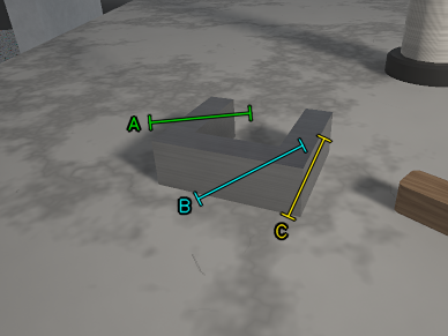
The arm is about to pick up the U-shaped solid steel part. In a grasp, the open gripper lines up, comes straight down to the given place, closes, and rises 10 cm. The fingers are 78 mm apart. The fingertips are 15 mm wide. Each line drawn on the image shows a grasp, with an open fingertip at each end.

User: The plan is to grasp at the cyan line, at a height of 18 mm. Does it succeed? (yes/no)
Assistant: no
